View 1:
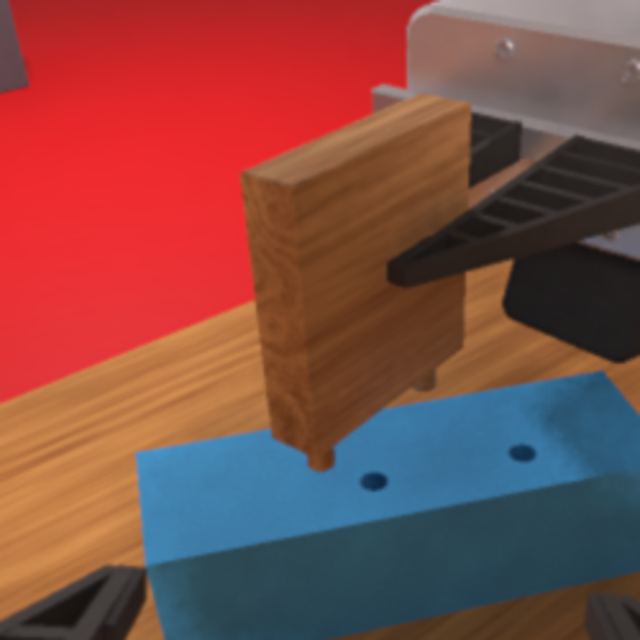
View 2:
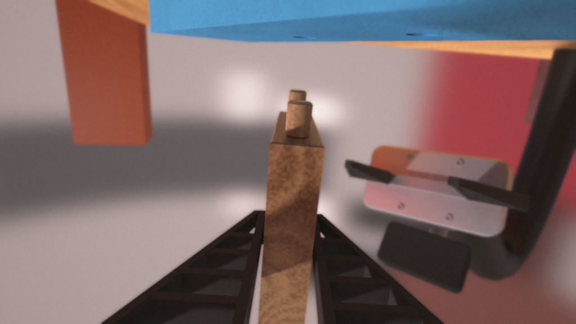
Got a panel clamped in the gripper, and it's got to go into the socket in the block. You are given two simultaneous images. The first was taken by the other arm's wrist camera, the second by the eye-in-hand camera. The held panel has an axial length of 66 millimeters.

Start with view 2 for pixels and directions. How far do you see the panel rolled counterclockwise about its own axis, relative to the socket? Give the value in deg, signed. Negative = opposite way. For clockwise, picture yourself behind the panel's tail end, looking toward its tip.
37

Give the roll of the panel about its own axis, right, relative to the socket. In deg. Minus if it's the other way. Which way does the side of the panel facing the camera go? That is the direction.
-37

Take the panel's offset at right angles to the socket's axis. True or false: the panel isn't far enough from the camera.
False

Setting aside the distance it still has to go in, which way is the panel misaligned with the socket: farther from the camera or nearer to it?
Farther

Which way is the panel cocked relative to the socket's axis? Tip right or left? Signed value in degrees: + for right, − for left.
1

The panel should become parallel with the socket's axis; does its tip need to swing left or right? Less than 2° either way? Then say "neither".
neither

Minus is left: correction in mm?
12.9 mm

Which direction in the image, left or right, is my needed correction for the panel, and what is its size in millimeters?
Right, 12.9 mm

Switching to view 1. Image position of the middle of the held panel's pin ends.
x=375, y=423

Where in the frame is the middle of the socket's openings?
x=449, y=467

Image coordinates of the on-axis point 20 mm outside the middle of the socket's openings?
x=451, y=399

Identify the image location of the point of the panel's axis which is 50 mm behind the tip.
x=367, y=214

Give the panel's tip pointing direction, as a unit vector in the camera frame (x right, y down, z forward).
[0.04, 0.80, 0.60]

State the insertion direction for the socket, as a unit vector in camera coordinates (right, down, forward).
[0.03, 0.79, 0.62]

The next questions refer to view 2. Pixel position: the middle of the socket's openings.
x=353, y=36

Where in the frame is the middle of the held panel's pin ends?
x=299, y=94

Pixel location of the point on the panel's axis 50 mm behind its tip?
x=285, y=246

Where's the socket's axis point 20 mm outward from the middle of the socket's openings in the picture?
x=344, y=119

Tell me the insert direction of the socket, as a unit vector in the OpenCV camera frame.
[0.06, -0.95, -0.29]

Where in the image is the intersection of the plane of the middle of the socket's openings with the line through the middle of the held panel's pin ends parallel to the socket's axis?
x=303, y=37

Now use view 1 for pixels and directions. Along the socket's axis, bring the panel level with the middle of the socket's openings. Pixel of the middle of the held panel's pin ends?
x=377, y=476

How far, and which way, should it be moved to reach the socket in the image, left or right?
17.1 mm right

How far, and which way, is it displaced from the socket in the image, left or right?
17.1 mm left
